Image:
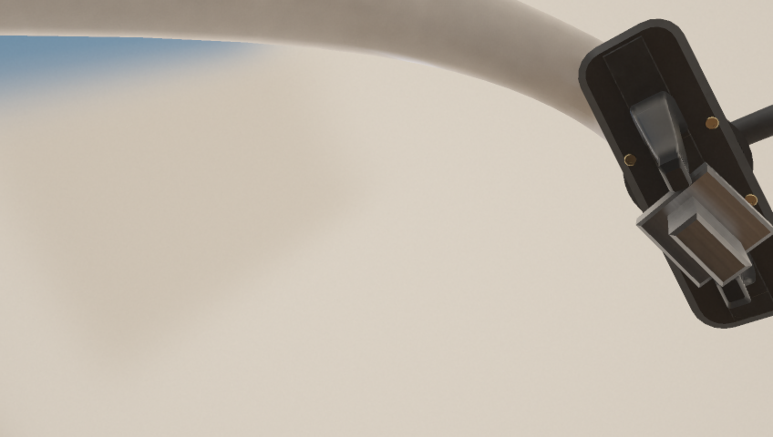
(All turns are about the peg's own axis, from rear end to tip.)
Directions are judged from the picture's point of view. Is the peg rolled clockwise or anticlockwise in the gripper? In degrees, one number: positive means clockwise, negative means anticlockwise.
-18.3
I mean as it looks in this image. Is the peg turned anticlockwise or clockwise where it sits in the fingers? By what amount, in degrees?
18.3 degrees anticlockwise
